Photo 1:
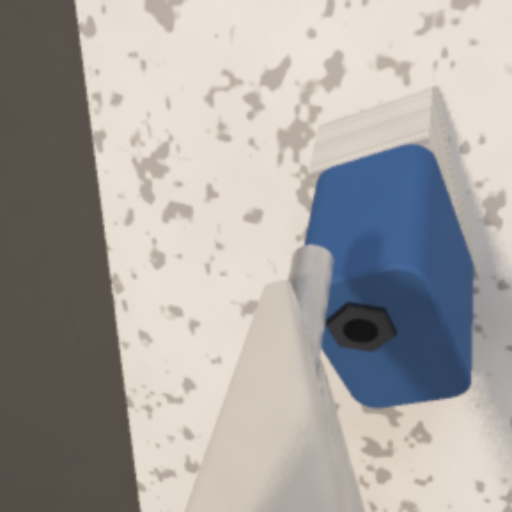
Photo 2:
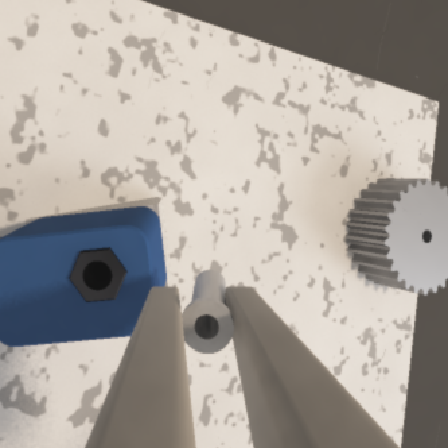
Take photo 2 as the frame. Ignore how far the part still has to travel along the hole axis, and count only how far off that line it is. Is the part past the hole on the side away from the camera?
No
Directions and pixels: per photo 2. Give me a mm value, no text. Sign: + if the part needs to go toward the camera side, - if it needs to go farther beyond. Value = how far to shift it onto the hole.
-10.3
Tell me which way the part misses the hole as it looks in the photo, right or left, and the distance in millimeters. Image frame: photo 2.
Right, 28.5 millimeters
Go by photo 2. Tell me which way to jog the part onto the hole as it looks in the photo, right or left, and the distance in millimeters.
Left, 28.5 millimeters
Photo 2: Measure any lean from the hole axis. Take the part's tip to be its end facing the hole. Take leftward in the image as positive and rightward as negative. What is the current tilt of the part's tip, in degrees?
-2°
